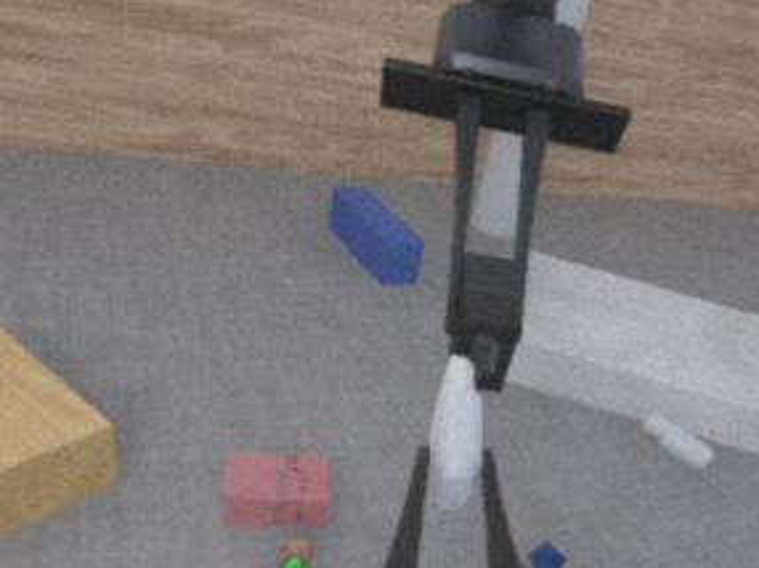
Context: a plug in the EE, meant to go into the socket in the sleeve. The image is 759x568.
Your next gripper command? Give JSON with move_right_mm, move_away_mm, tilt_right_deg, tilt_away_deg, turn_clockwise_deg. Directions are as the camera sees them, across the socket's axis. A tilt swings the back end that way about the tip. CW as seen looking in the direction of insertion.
{"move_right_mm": 8.3, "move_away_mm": -0.3, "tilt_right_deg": 0, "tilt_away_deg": 0, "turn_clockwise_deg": -2}

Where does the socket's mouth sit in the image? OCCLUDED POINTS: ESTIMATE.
(483, 357)

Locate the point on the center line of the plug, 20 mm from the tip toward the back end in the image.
(455, 422)

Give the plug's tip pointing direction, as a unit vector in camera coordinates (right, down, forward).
[0.06, -0.73, 0.68]

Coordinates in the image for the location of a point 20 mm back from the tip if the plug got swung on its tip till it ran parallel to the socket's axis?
(455, 422)

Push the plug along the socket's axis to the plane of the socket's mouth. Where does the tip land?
(457, 358)
